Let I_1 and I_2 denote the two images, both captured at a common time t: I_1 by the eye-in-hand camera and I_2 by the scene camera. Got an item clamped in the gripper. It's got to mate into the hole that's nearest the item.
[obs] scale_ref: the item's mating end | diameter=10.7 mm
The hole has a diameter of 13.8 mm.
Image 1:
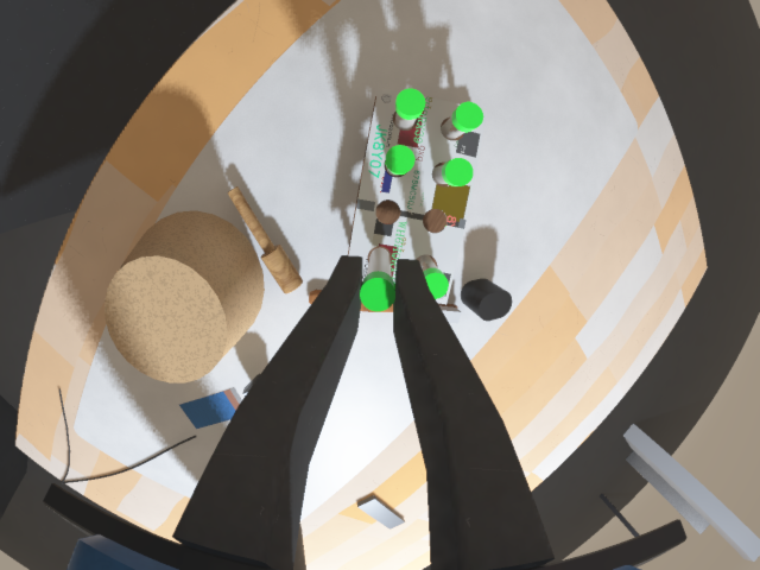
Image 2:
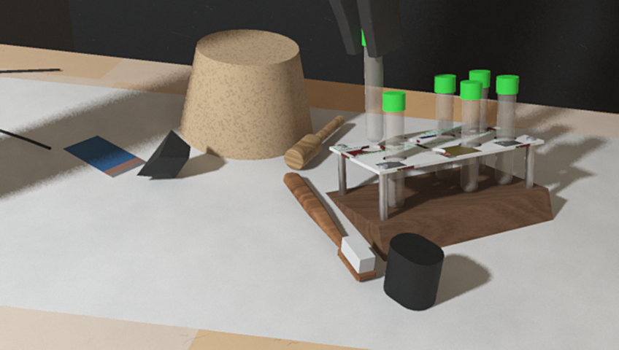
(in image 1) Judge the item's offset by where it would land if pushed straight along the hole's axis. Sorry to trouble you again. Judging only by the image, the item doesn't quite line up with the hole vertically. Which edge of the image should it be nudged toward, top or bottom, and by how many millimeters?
Bottom, 2 mm
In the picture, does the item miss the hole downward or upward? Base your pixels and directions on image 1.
It misses upward in the picture.
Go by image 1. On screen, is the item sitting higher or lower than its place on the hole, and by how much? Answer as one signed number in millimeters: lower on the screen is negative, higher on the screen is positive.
+2 mm
